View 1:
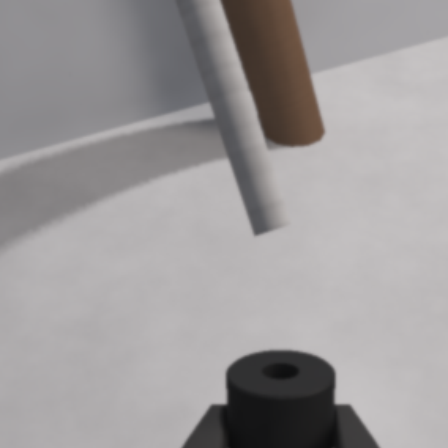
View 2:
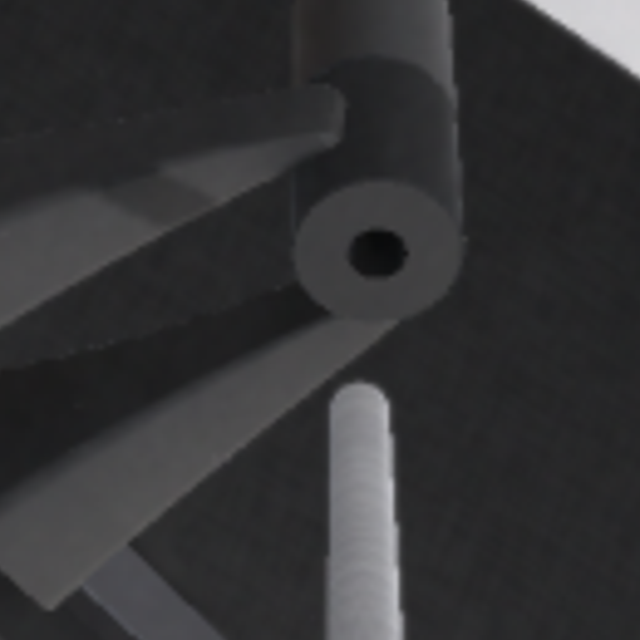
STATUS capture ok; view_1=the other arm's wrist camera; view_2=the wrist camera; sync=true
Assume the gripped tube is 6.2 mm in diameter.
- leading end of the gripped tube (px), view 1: (272, 230)
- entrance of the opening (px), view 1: (280, 371)
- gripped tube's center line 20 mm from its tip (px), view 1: (231, 103)
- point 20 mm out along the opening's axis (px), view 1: (280, 262)
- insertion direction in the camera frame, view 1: [0.00, 0.90, 0.43]
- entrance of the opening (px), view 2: (377, 254)
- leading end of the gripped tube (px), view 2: (359, 411)
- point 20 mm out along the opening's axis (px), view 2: (380, 372)
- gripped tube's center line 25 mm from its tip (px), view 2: (361, 501)
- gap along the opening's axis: 26.0 mm
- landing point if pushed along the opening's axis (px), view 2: (356, 254)
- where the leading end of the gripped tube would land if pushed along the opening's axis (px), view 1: (273, 376)

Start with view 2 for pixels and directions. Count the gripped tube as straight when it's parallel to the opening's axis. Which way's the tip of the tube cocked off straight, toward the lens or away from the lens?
Away

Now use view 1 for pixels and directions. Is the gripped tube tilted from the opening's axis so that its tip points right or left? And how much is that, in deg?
18.2° right

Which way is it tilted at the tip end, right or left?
right
